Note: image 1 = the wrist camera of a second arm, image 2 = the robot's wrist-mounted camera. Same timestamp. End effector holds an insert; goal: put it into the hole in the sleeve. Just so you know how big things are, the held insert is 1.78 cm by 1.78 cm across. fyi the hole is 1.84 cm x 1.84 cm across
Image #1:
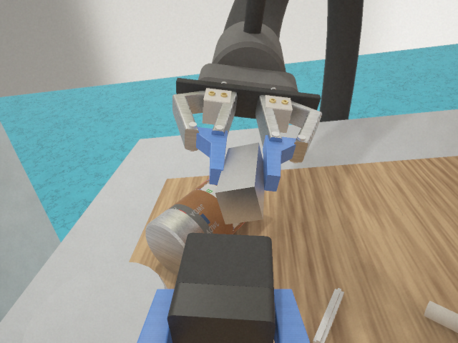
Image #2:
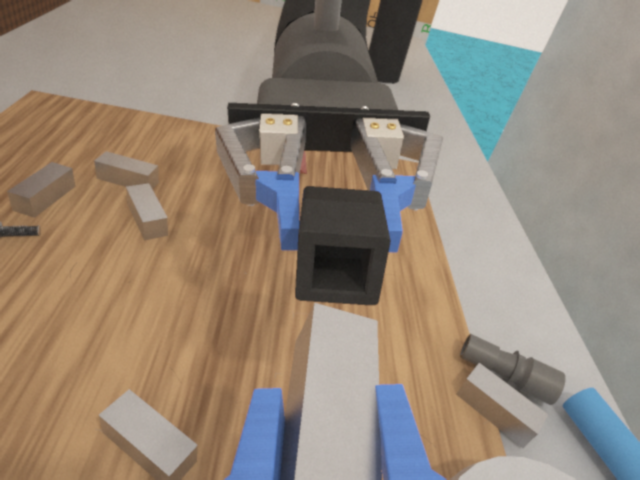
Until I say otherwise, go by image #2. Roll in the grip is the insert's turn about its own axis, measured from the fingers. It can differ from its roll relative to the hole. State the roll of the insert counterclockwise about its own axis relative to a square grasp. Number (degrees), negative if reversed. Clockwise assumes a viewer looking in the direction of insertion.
-21

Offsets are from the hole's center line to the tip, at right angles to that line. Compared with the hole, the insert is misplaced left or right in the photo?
Left

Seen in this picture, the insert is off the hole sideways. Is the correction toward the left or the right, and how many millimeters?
Toward the right, 2.1 mm

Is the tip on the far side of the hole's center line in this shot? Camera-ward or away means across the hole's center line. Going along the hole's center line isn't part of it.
no

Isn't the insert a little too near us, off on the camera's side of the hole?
Yes

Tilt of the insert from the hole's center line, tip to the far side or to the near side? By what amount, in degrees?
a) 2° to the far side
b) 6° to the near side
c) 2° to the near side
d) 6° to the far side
b

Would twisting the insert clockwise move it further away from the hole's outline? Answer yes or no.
Yes

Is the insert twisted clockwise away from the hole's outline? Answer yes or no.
Yes
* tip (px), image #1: (239, 206)
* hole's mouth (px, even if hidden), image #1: (229, 261)
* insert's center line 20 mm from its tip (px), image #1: (243, 183)
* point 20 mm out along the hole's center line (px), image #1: (232, 223)
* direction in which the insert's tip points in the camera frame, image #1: [-0.12, 0.48, -0.87]
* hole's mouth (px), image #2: (340, 270)
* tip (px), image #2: (334, 331)
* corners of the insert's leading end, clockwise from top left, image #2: (314, 302), (377, 320), (353, 357), (295, 341)
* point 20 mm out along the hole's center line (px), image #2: (341, 311)
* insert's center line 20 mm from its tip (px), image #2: (330, 396)
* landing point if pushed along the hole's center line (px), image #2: (334, 266)
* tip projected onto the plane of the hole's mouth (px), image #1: (235, 259)

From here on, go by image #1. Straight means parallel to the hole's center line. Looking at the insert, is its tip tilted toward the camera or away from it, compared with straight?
toward

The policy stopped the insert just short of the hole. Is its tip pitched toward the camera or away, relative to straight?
Its tip is pitched toward the camera.
